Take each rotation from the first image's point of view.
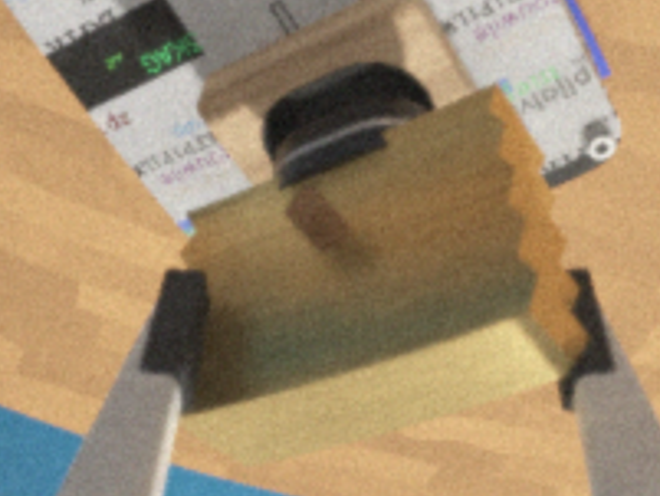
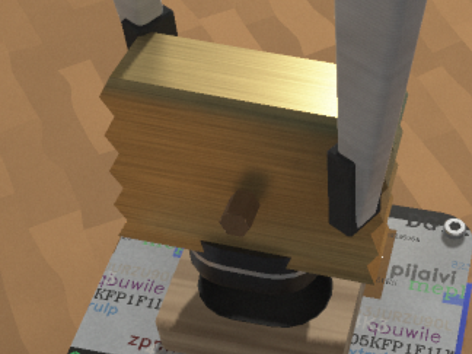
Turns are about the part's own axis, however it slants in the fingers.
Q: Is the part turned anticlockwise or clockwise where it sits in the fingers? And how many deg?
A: anticlockwise, 29.4°
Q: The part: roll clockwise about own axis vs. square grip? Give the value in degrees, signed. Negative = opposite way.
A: -29.4
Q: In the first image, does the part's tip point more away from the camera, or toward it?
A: away
